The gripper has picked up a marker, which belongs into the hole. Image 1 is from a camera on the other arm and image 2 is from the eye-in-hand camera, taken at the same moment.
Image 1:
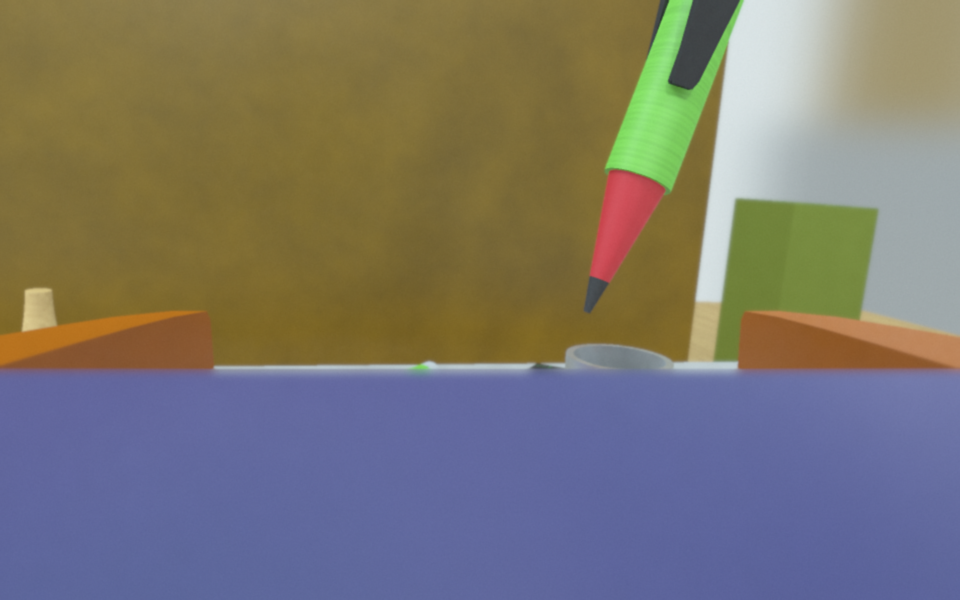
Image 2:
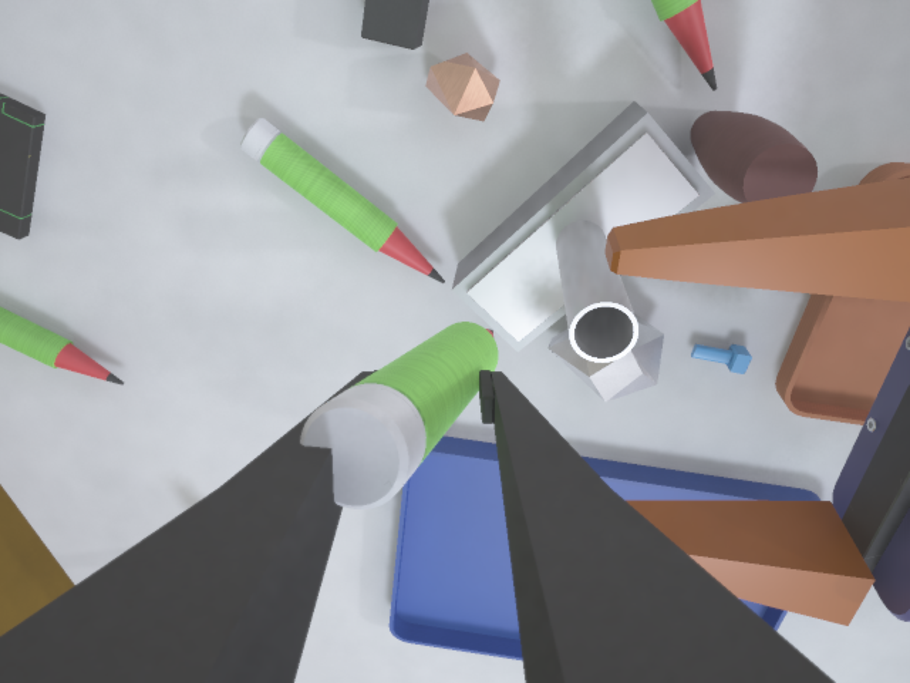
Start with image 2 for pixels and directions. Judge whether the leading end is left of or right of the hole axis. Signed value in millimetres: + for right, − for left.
-33
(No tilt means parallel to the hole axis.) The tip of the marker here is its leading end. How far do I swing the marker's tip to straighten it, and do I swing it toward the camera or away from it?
19°, toward the camera
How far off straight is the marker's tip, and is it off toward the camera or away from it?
19°, away from the camera
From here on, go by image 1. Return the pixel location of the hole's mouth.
(619, 357)
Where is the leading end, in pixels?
(586, 312)
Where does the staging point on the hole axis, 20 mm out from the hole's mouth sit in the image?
(630, 252)
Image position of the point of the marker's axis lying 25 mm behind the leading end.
(624, 213)
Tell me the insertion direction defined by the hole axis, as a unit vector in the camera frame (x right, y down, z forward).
[-0.07, 0.98, 0.17]
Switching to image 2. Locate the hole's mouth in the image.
(603, 333)
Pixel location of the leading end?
(490, 332)
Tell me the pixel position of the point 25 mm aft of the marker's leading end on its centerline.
(472, 348)
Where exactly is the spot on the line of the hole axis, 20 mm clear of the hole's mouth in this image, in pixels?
(612, 367)
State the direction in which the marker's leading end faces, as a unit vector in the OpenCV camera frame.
[0.24, -0.18, 0.95]
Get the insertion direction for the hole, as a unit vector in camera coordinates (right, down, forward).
[0.09, -0.47, 0.88]
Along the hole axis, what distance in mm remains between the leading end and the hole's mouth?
2 mm
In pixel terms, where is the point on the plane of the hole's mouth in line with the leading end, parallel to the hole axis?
(490, 329)
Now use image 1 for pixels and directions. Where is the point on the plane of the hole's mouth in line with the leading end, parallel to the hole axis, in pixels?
(586, 320)
